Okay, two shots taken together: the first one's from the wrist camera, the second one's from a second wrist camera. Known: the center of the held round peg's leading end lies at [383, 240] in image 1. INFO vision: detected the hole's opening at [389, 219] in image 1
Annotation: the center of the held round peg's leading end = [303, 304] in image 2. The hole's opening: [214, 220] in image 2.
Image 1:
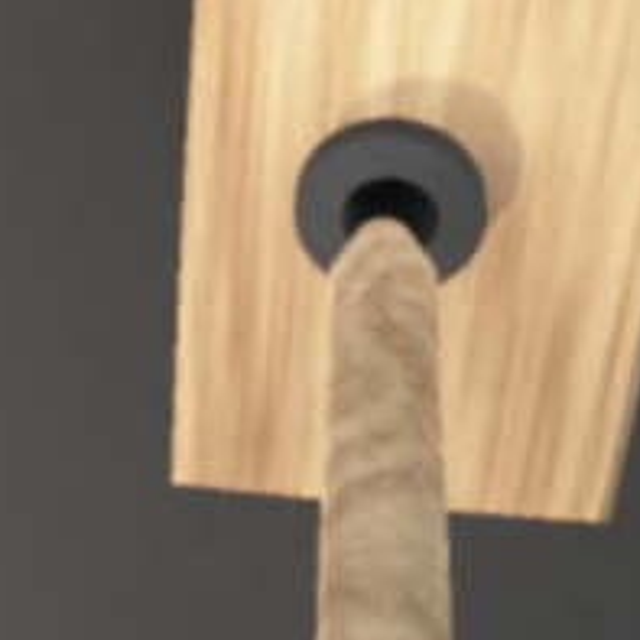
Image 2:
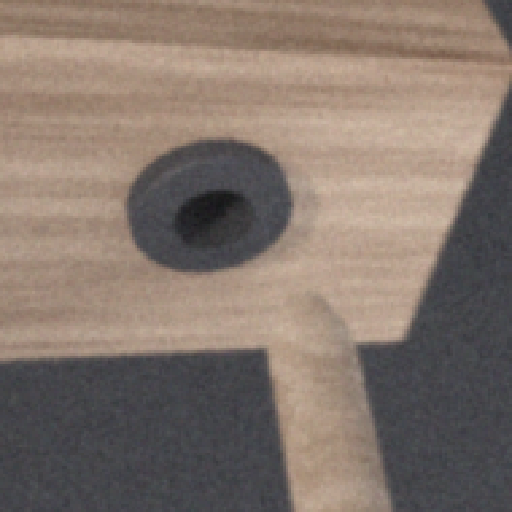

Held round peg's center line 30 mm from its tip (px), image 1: [383, 523]
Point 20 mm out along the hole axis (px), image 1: [384, 357]
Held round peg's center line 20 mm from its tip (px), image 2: [336, 474]
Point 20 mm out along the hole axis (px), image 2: [256, 368]
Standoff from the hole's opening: 13.0 mm
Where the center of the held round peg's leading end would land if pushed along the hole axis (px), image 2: [273, 213]
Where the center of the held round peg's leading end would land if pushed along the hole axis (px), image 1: [386, 157]

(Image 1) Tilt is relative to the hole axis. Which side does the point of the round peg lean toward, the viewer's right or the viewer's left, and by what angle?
The viewer's left, 2°

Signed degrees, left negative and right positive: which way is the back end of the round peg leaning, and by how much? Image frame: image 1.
+2°

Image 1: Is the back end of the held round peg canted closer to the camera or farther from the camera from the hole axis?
Farther

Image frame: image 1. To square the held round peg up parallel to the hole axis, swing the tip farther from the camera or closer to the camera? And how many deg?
Farther, 5°

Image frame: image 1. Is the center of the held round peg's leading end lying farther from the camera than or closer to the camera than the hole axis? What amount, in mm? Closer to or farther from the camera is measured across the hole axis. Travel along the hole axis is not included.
Closer, 6.3 mm

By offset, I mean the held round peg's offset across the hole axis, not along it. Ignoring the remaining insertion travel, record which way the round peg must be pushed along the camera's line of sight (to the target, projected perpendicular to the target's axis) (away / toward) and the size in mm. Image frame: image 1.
Away, 6.3 mm

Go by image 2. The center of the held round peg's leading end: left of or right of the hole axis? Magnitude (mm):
Right, 6.1 mm

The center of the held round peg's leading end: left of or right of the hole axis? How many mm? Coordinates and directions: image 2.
Right, 6.1 mm
